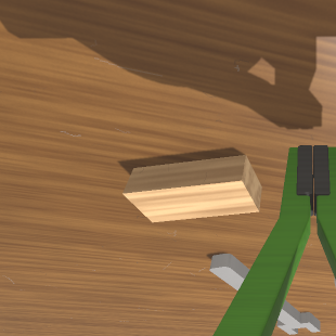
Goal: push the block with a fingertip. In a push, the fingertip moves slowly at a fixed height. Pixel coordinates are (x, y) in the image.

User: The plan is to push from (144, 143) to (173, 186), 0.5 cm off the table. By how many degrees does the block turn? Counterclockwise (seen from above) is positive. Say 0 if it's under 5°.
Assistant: 31

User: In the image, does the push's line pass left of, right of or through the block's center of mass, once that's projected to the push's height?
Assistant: Left of it

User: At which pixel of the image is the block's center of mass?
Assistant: (197, 190)
